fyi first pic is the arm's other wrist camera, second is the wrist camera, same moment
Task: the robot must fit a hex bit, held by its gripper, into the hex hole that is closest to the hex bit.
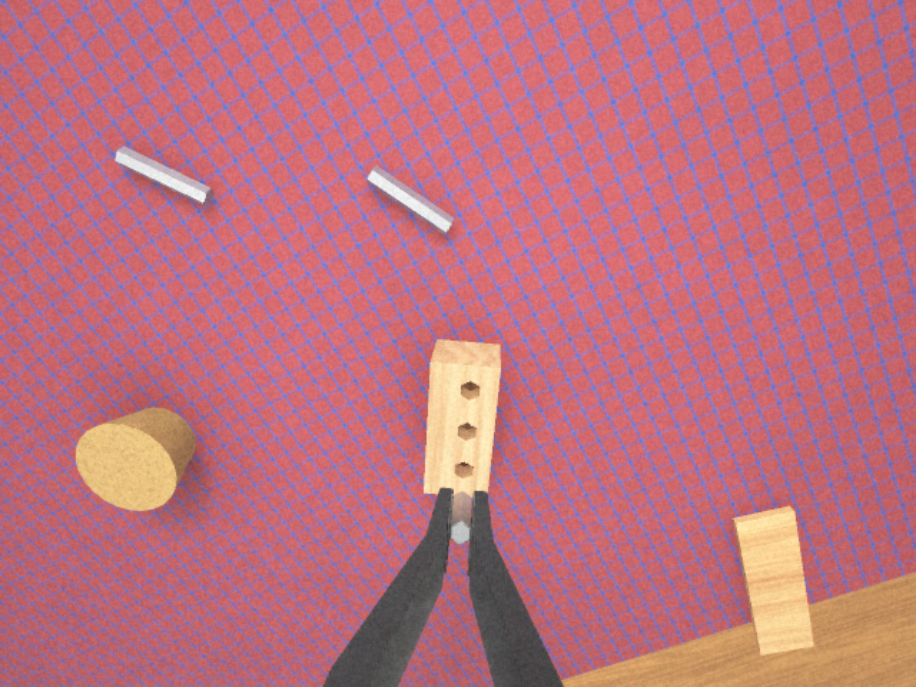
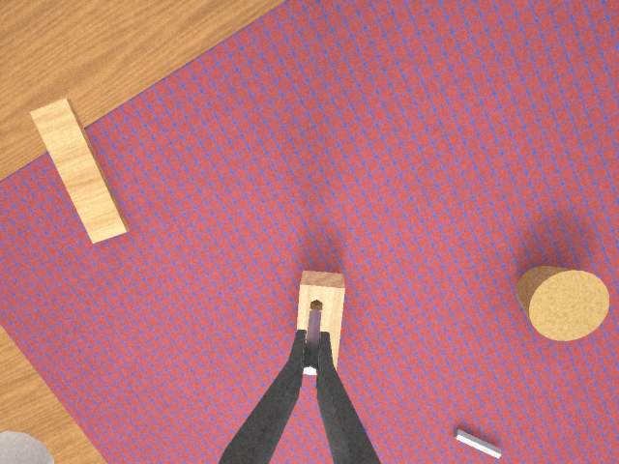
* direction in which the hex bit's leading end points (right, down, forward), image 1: [0.02, 0.02, 1.00]
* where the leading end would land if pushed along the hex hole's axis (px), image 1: [463, 476]
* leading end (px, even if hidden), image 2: [315, 313]
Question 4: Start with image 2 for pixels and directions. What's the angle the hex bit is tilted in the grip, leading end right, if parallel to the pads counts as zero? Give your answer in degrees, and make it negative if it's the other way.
1
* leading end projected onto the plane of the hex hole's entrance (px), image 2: [316, 301]
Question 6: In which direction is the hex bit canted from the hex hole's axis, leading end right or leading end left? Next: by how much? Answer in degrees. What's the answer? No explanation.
1° right
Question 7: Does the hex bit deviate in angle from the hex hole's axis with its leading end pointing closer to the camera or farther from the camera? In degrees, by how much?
22° closer
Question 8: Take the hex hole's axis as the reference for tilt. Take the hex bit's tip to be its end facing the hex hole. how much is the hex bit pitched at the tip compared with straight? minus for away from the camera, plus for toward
+22°
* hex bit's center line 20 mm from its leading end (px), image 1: [461, 516]
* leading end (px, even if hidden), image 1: [461, 500]
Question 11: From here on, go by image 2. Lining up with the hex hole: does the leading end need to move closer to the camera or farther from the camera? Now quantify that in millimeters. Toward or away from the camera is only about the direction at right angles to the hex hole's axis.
3 mm farther
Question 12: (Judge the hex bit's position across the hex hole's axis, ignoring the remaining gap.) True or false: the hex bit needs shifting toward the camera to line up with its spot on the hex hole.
False
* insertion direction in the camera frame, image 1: [0.06, -0.35, 0.93]
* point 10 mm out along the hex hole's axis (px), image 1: [462, 484]
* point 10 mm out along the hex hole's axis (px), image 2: [315, 313]
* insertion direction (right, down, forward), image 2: [0.05, -0.23, 0.97]
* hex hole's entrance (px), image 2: [316, 306]
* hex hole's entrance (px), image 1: [463, 470]
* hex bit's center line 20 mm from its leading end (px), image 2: [312, 341]
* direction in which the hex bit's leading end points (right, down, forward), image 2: [0.09, -0.57, 0.82]
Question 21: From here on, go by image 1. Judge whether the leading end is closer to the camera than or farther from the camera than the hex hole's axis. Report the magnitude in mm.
3 mm farther
